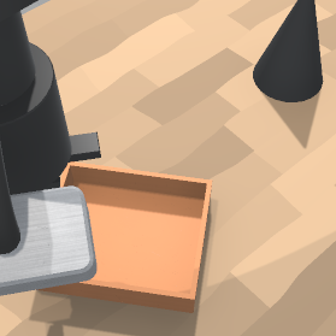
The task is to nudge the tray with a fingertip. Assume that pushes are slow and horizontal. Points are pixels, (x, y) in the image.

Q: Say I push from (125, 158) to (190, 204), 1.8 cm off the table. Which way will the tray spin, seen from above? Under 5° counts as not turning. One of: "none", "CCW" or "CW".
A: CW
